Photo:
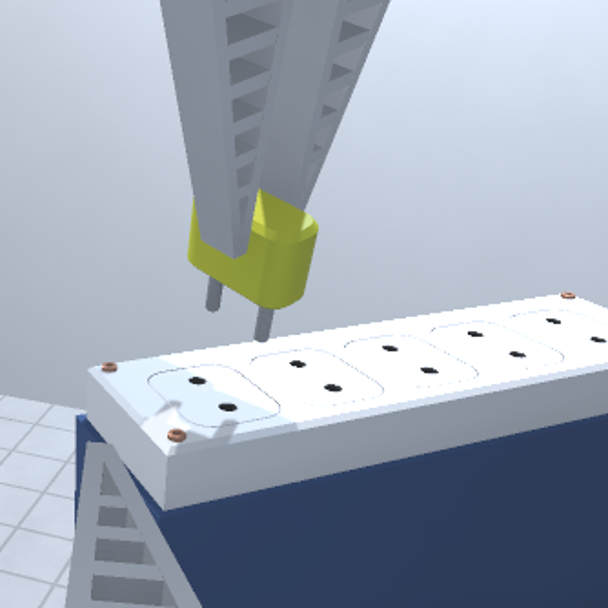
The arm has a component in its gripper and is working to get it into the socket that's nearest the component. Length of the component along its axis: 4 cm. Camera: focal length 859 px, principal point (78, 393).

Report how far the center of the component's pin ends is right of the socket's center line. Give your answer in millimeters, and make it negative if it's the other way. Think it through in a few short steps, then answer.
Tip at (236, 323), socket at (212, 393)
Gap along the axis ≈ 21.8 mm
Pushed straight in, it lands at (229, 390)
Its miss has a component of 16.9 px right
Scale that way ≈ 3.33 px/mm
Offset = 16.9 / 3.33 = 5.1 mm
So: 5.1

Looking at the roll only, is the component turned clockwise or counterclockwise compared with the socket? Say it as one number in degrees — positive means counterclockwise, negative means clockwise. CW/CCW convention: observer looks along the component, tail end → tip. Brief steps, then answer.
Across its tip, its midline runs from (207, 305) to (266, 342)
Matched to the socket, that would run from (217, 301) to (255, 347)
So it's rolled about 19° counterclockwise
So: 19

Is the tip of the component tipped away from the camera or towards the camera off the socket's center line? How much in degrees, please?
away, 16°

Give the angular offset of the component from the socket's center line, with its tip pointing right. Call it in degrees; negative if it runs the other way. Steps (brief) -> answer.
Tip at (236, 323)
30 mm back along its center line: (250, 236)
If it were straight, that would be at (245, 223)
The difference has a component of 5.2 px right
At about 3.7 px/mm, that's 5.2 / 3.7 = 1.4 mm
Its tail end leans asin(1.4 / 30) = 3° that way, so its tip points left
So: -3

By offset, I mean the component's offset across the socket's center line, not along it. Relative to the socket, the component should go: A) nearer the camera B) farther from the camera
A

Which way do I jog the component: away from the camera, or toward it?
toward
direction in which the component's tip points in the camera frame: [0.00, 0.73, 0.68]
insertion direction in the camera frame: [-0.01, 0.89, 0.45]
